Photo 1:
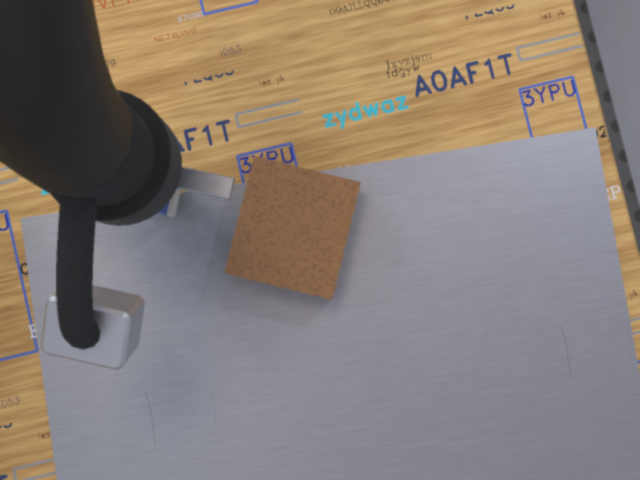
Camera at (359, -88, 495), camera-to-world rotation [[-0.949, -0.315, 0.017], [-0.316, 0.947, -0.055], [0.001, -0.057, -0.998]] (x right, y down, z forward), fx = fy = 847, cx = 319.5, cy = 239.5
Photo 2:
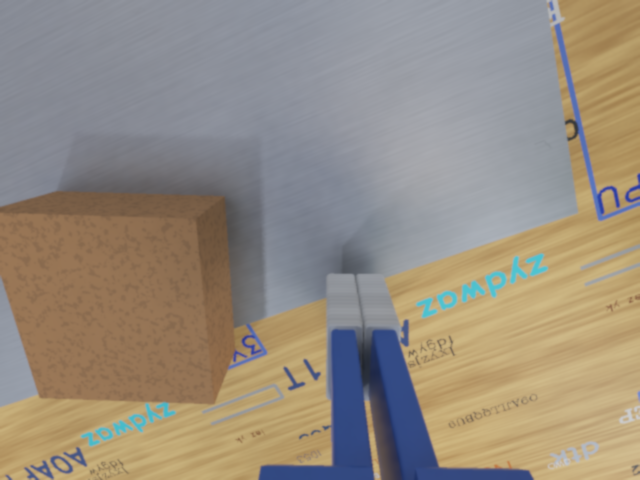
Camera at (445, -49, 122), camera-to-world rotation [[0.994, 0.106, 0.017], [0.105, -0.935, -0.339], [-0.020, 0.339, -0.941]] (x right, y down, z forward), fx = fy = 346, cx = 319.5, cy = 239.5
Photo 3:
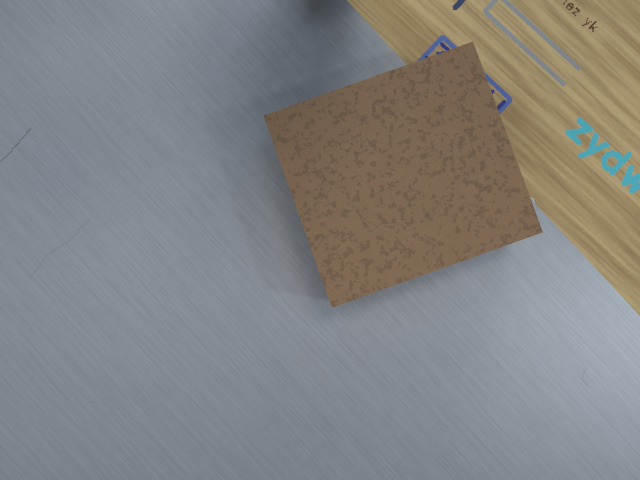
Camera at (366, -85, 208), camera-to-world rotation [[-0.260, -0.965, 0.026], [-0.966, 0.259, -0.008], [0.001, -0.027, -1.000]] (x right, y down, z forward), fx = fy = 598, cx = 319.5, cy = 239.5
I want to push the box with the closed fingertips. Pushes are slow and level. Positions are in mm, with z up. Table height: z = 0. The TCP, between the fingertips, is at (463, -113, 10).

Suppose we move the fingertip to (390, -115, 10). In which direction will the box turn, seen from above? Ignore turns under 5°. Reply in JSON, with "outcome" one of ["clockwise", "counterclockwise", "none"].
{"outcome": "none"}

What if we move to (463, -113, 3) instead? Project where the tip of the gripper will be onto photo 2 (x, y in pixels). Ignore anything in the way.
(352, 296)

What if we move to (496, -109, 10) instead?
(445, 305)

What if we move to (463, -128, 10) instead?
(348, 339)

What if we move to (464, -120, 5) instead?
(354, 314)

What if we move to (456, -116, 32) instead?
(337, 349)

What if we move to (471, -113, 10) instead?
(378, 308)
